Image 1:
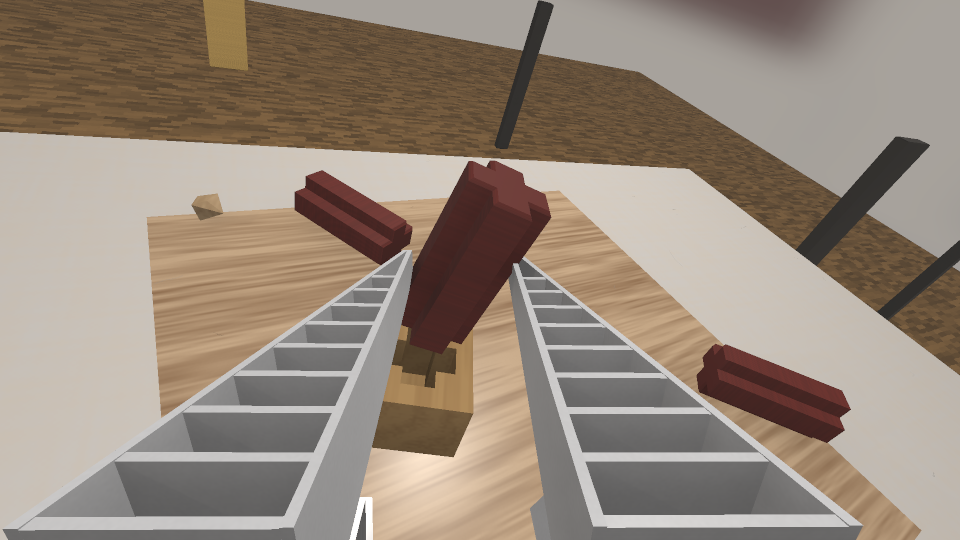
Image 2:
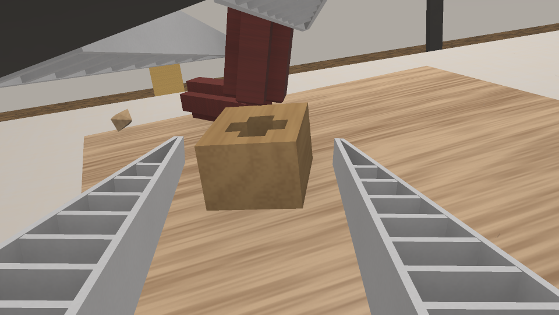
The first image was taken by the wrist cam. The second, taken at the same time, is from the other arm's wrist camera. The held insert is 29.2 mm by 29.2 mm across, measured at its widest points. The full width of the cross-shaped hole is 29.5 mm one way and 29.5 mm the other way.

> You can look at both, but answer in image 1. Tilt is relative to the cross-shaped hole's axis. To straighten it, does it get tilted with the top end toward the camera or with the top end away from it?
Top toward
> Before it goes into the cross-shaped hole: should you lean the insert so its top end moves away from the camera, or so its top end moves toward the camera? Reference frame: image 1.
toward
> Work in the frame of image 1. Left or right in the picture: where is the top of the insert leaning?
Right
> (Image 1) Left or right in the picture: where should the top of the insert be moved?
Left
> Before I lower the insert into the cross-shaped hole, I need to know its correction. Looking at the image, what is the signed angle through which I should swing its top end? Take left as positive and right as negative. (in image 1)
12°
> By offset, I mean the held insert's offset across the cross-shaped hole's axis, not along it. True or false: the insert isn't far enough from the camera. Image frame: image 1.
False
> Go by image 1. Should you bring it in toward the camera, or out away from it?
In toward the camera
